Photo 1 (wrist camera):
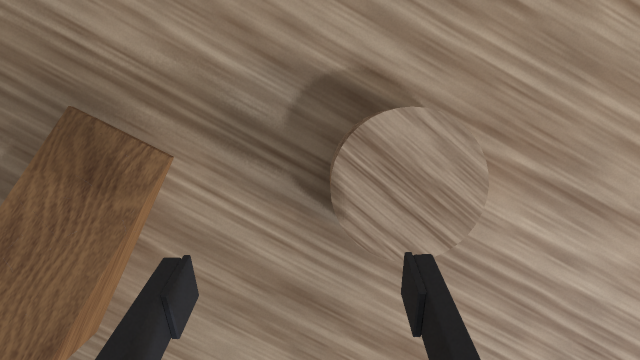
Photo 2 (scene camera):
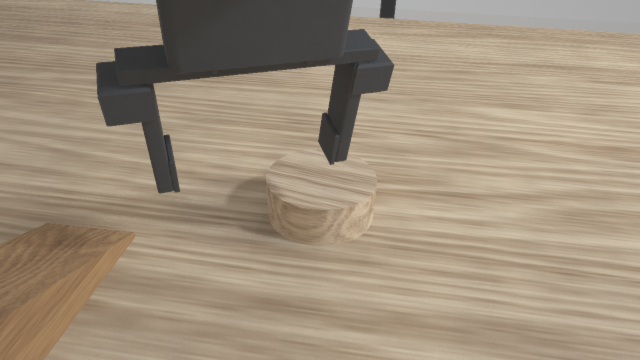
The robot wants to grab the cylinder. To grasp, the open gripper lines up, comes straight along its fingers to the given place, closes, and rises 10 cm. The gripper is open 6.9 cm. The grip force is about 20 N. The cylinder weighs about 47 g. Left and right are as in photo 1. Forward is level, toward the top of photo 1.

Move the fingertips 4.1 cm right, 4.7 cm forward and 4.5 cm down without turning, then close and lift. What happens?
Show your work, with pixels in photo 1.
Open fingertips: [319, 129] and [478, 126]
Their height above the table: 0.9 cm
Way in: clear.
The fingers overlap it by 1.8 cm from their tips.
Width at the pads: 5.9 cm
Once gripped, the pads press on it about 25° from head-on.
Weight: about 47 g
Center of mass: [402, 181]
The pads can hold that.
Answer: It's held firmly, and lifts cleanly.

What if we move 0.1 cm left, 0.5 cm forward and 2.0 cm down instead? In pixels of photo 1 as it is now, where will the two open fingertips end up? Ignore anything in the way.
[211, 239] and [389, 237]

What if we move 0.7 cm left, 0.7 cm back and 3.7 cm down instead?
[212, 252] and [368, 250]
